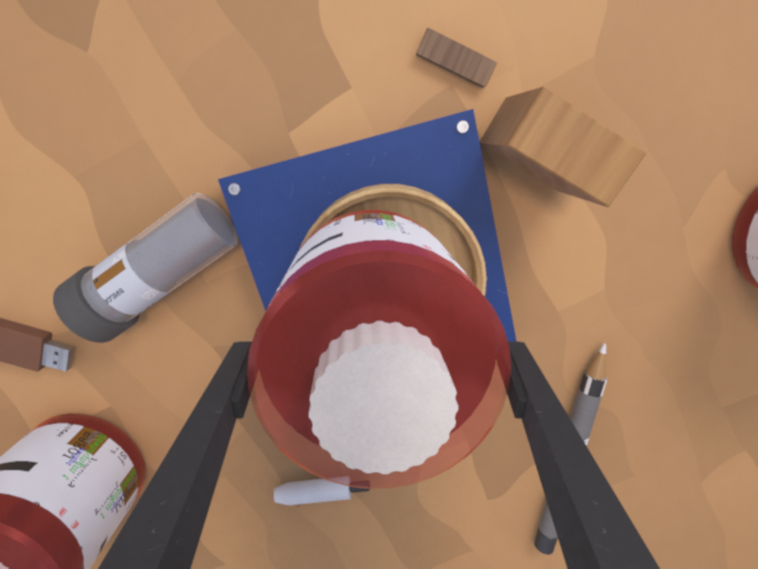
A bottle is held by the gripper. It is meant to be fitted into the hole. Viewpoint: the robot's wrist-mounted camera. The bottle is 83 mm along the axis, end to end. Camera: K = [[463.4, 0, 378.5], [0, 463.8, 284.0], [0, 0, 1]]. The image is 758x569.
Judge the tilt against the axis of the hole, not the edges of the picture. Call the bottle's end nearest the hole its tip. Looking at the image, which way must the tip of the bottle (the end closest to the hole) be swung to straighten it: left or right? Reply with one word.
right
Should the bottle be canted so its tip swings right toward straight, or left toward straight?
Right
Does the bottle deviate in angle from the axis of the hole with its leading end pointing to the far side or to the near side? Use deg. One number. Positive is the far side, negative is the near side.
+1
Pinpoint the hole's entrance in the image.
(389,286)
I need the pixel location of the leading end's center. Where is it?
(372,292)
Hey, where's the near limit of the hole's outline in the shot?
(389,197)
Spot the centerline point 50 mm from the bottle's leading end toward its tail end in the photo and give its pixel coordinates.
(377,346)
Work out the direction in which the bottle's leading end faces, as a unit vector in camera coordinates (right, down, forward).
[-0.04, -0.29, 0.96]
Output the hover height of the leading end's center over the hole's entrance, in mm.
8 mm
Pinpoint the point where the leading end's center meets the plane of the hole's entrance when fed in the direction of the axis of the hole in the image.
(372,285)
